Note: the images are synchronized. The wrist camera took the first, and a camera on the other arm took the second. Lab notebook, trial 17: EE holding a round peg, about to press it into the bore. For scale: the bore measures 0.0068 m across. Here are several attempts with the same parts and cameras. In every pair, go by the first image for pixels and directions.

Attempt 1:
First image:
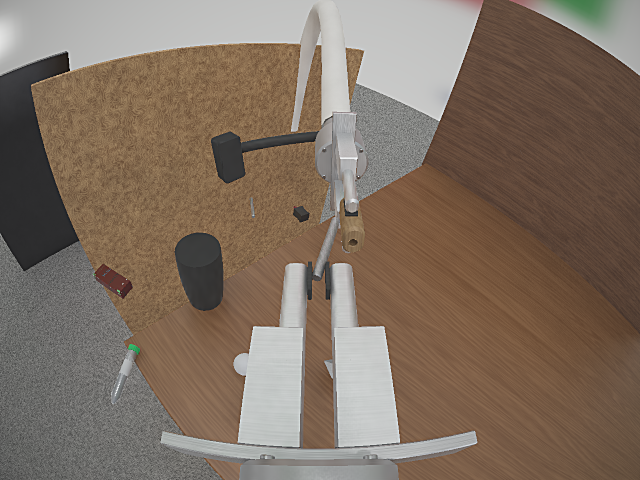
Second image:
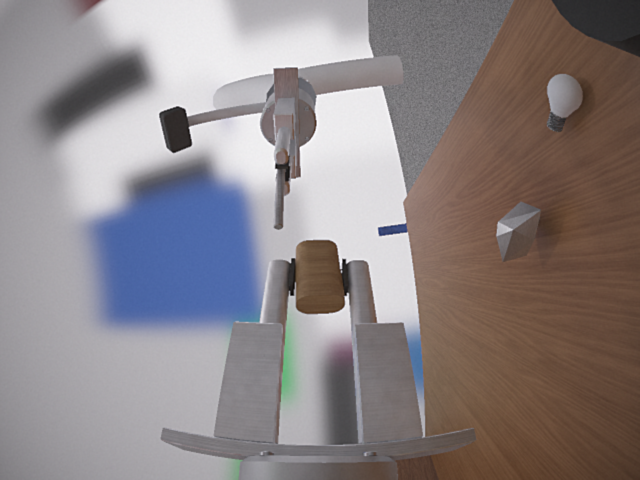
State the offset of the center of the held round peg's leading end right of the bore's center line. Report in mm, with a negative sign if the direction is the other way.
-10.6

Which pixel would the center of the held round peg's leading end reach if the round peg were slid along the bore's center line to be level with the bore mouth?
(335, 217)

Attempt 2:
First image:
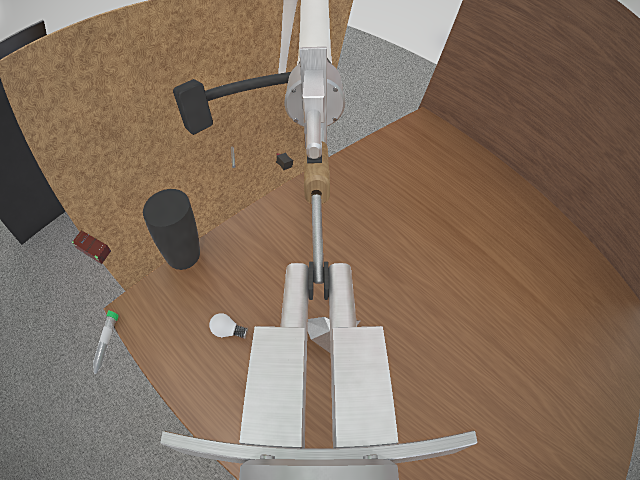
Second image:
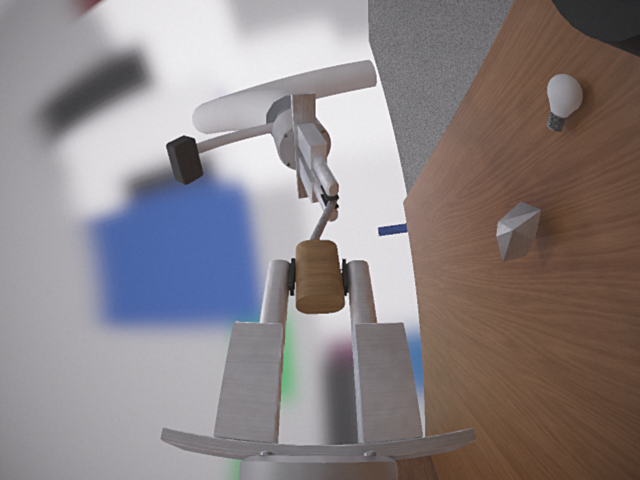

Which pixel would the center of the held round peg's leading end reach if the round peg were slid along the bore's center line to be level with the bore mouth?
(316, 190)

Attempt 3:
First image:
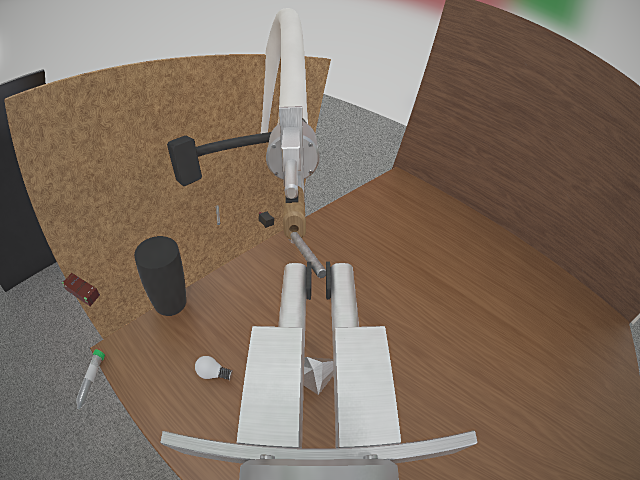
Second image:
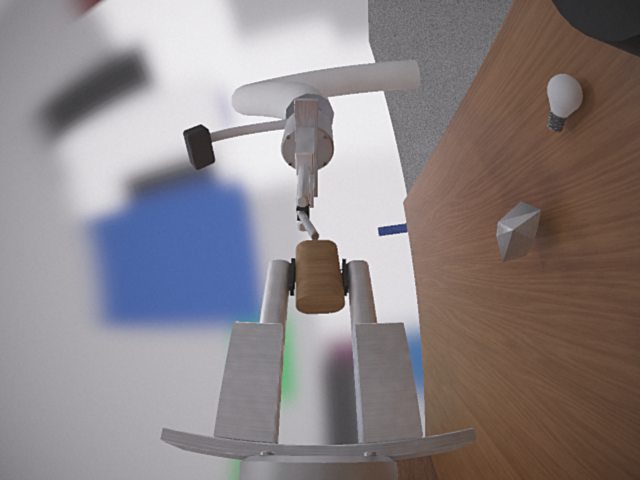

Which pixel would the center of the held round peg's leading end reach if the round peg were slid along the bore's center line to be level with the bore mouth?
(294, 227)

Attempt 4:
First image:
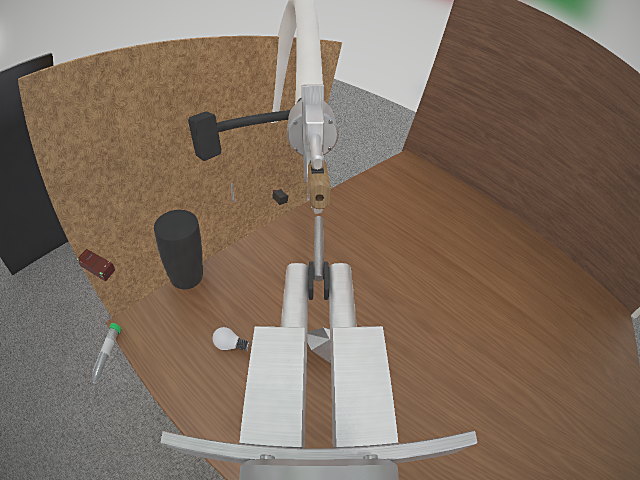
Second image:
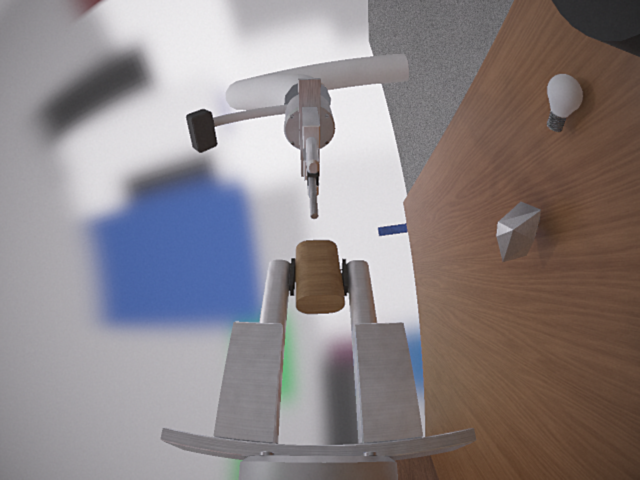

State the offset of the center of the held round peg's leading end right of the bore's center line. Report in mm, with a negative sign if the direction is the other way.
-2.1

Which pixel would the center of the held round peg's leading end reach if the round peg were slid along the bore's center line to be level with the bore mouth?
(316, 197)

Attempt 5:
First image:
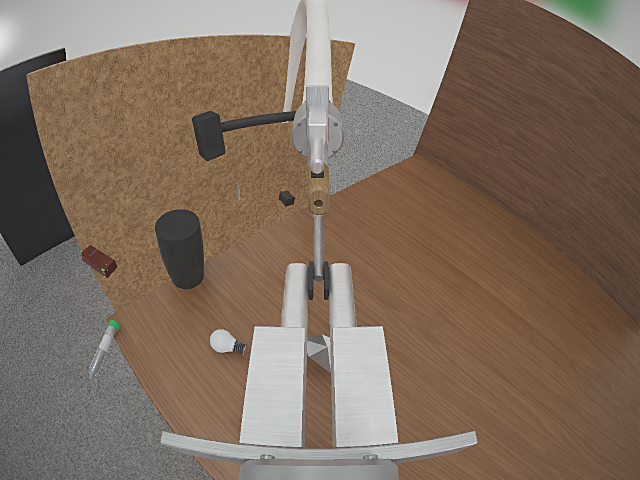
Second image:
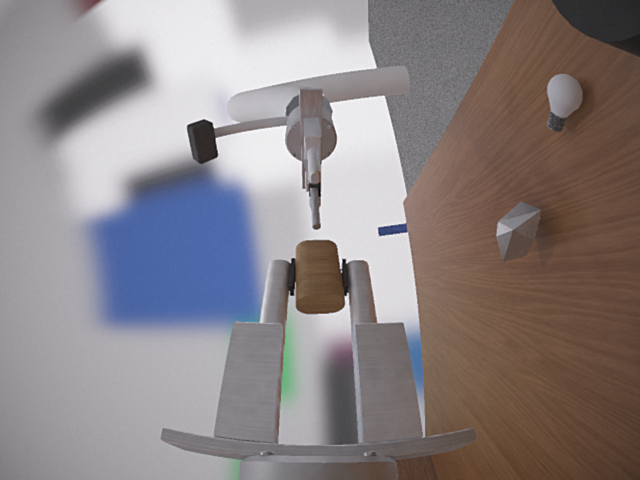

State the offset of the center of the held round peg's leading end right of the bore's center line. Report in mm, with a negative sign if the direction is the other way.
-0.1

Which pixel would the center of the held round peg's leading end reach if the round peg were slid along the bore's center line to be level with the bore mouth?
(318, 203)

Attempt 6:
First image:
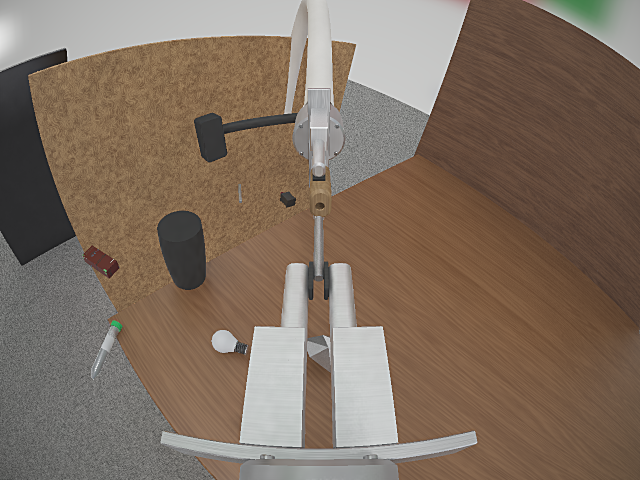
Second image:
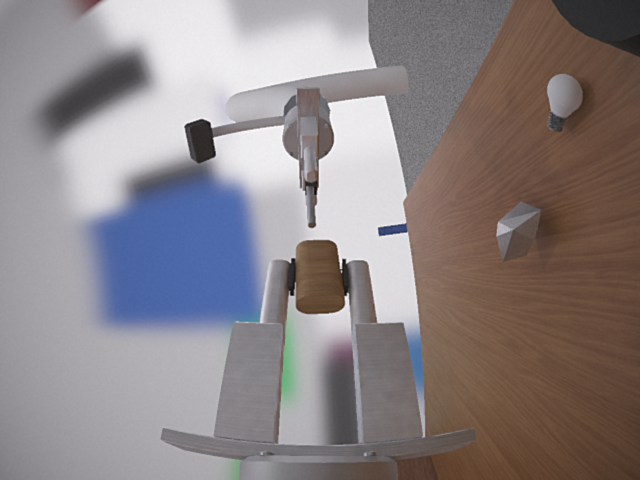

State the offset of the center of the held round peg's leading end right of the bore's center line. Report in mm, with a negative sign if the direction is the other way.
-0.9

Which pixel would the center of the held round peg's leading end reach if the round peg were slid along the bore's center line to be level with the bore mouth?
(318, 202)
